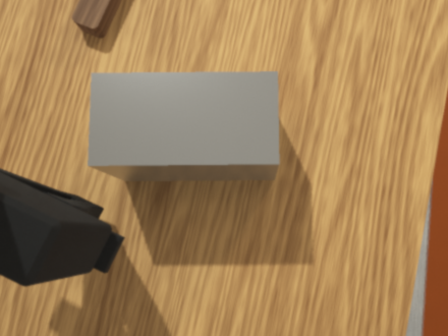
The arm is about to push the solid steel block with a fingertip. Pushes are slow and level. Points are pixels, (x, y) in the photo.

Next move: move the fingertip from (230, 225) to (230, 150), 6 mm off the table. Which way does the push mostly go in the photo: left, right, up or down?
up

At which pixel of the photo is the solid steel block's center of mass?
(193, 132)

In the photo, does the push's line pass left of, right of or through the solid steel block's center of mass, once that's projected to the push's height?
Right of it

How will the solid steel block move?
It slides, and turns counterclockwise by about 20° (seen from above).
